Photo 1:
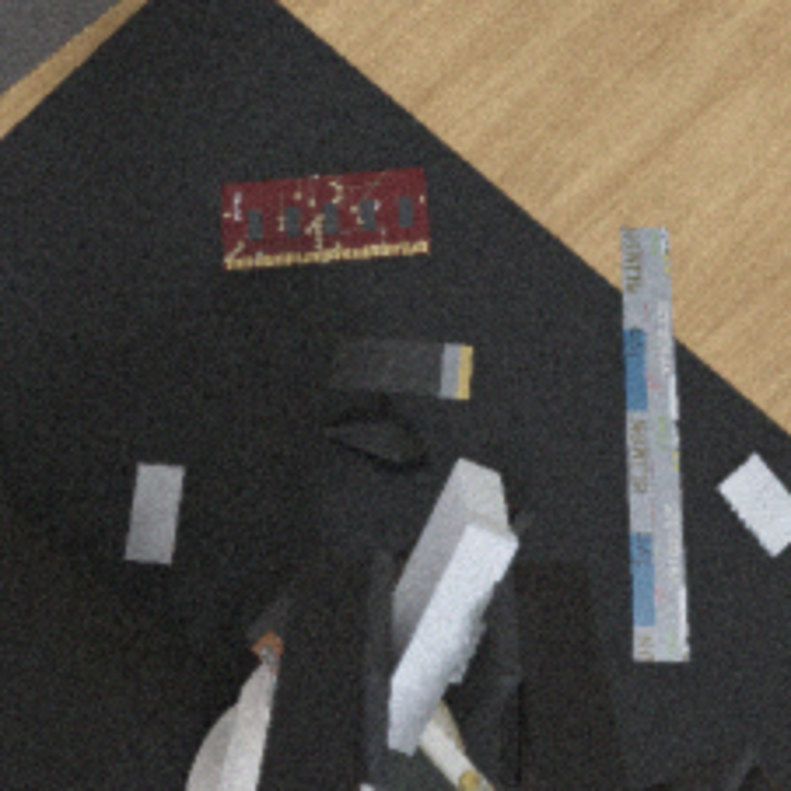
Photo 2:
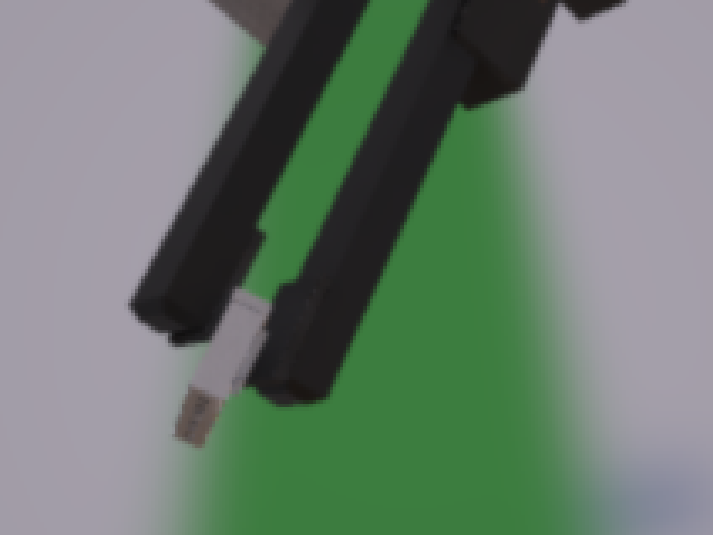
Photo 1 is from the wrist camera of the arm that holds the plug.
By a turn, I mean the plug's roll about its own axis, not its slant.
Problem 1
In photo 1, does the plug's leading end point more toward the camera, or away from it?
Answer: Away
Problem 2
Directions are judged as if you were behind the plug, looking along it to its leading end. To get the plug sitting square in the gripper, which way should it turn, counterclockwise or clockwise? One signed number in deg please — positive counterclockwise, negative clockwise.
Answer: 24
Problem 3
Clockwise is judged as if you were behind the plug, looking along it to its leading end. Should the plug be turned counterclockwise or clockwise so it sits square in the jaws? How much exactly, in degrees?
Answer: 24° counterclockwise
